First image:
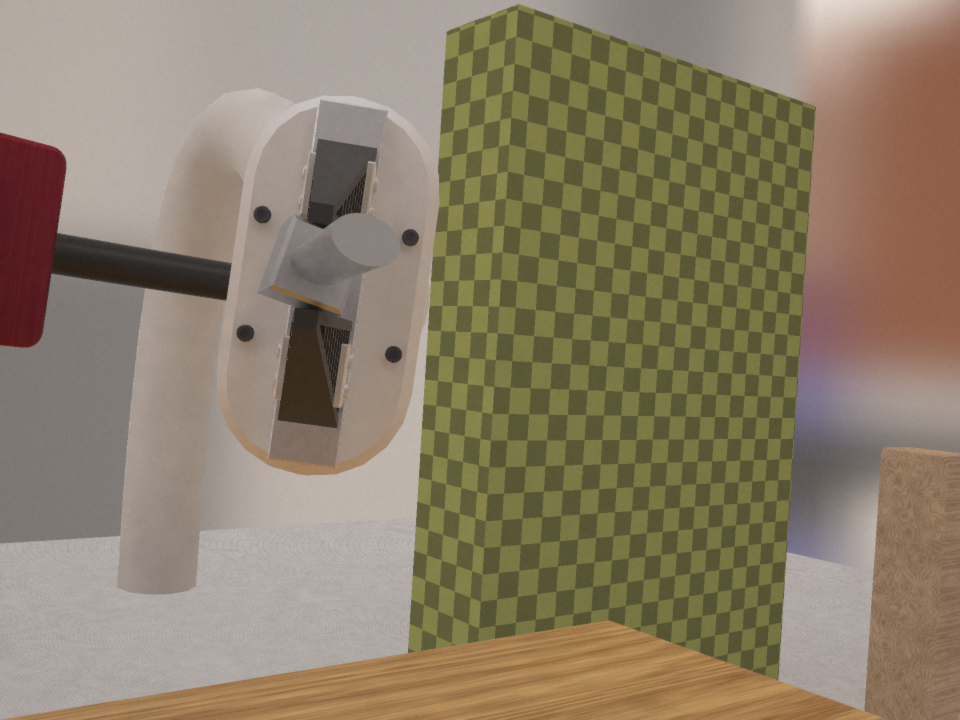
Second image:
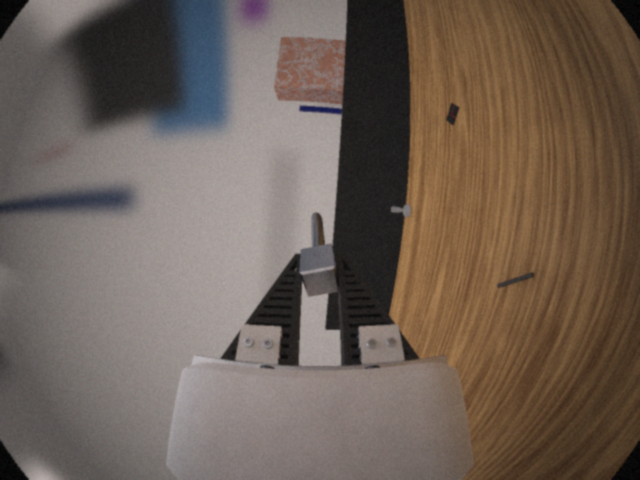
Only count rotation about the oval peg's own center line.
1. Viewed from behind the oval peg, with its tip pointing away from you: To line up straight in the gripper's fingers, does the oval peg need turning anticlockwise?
No
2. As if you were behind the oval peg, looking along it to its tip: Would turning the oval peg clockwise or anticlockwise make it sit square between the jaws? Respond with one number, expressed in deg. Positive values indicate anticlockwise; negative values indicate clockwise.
-11.6
